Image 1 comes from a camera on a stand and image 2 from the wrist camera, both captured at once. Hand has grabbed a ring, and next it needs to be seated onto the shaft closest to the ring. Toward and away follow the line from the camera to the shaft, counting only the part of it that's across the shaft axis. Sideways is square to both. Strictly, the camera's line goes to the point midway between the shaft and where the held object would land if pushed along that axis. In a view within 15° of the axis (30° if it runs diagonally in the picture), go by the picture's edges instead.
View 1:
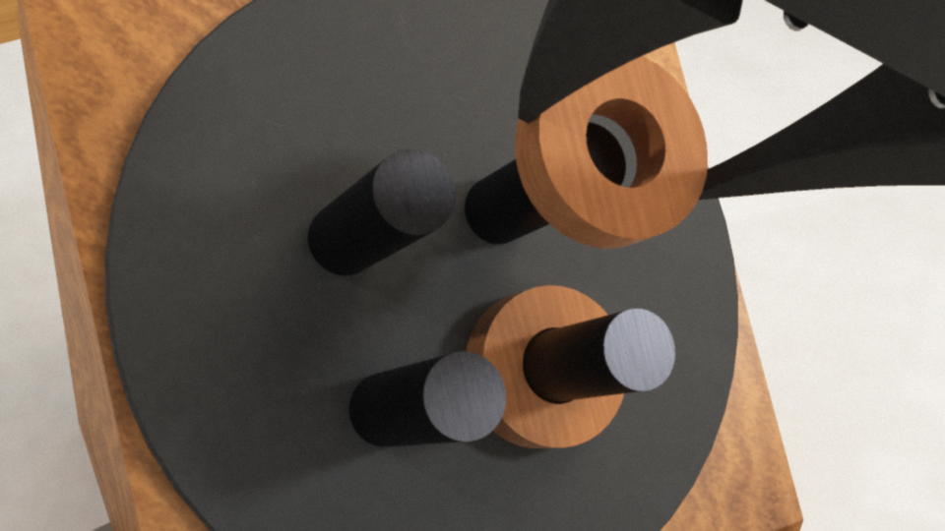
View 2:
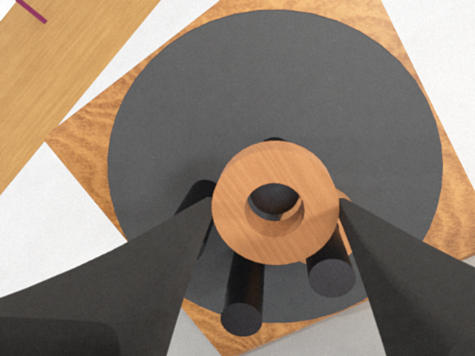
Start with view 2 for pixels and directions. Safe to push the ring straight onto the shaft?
Yes. It's lined up and straight, so slide it straight on.
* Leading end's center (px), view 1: [598, 157]
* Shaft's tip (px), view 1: [590, 161]
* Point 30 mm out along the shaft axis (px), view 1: [651, 129]
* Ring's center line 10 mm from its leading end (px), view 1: [618, 147]
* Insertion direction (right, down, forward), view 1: [-0.39, 0.17, 0.90]
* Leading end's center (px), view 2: [274, 196]
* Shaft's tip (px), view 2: [274, 192]
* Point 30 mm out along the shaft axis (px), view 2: [274, 223]
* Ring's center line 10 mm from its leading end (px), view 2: [274, 206]
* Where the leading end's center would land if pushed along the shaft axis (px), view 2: [274, 192]
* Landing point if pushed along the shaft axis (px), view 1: [590, 161]
